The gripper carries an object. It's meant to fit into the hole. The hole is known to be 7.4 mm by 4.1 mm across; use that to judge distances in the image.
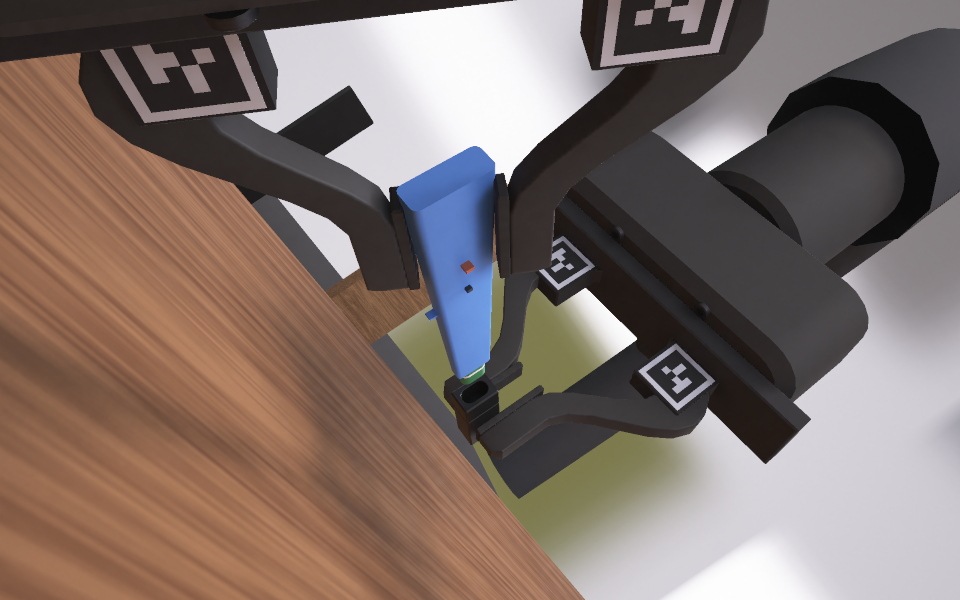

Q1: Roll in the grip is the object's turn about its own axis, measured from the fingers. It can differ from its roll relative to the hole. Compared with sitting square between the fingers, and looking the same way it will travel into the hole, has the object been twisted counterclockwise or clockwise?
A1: counterclockwise
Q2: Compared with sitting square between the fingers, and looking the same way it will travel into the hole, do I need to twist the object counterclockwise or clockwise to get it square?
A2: clockwise
